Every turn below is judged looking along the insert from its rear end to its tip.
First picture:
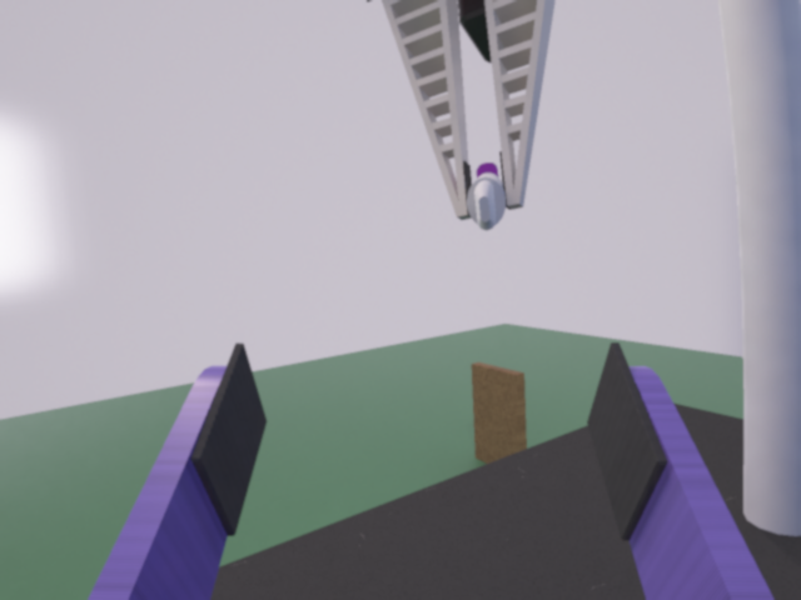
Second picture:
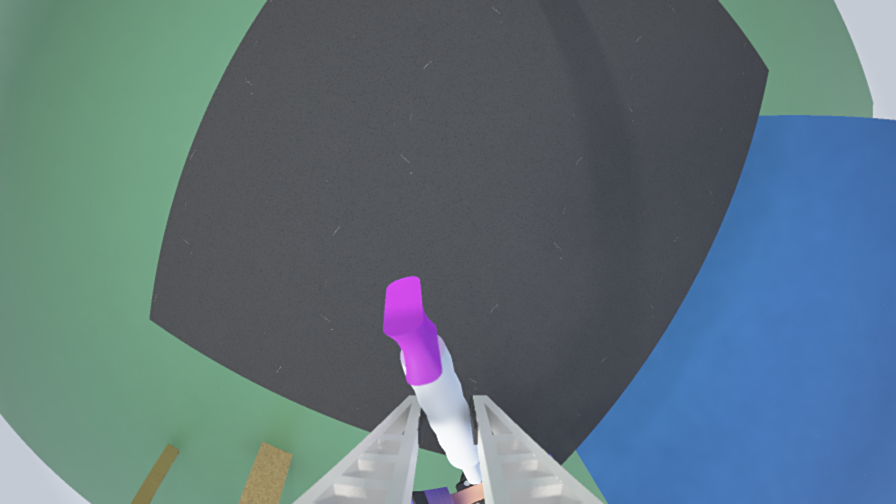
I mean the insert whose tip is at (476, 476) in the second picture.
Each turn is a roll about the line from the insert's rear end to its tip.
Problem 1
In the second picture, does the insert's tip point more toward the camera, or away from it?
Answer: away
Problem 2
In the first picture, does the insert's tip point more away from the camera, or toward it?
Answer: toward
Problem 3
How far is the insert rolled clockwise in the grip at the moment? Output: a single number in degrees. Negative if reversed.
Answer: -7
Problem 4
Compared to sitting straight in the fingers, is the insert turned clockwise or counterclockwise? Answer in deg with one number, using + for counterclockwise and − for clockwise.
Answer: 7
